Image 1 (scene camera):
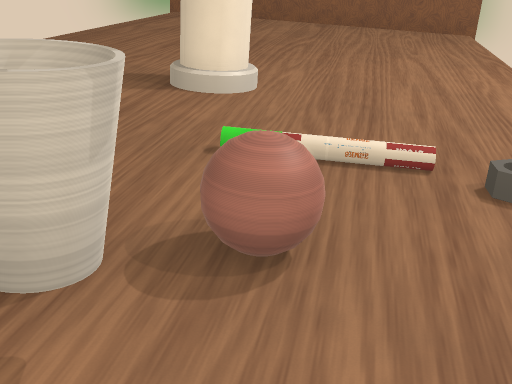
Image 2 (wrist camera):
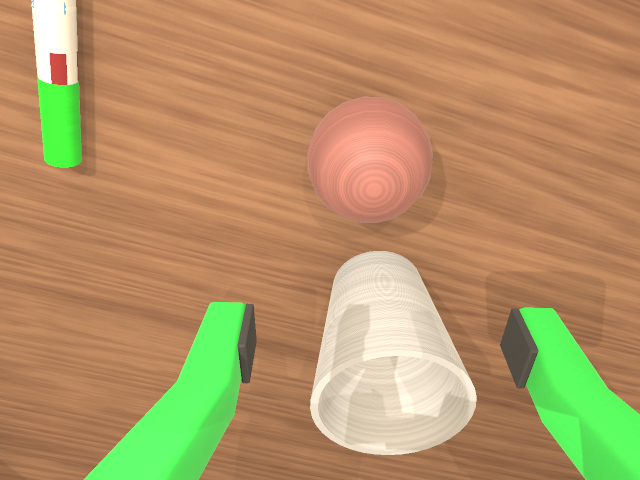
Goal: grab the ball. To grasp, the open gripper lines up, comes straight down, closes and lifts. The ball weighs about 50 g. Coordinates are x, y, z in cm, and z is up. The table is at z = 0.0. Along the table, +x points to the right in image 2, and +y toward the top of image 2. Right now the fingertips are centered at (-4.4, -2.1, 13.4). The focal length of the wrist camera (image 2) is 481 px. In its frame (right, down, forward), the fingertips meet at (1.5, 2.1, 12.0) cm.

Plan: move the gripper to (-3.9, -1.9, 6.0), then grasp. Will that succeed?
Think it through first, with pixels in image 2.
Open fingertips: (291, 179) and (457, 182)
Their height above the table: 6.0 cm
Way in: clear.
Between the pads: nothing. They close 0.6 cm short of it.
Answer: No.

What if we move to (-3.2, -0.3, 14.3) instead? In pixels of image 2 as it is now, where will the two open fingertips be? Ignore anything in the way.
(299, 289) and (591, 294)

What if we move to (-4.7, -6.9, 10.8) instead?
(266, 370) and (443, 373)

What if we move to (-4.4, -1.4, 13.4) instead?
(253, 300) and (511, 305)

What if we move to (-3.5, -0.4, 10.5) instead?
(293, 206) and (515, 210)
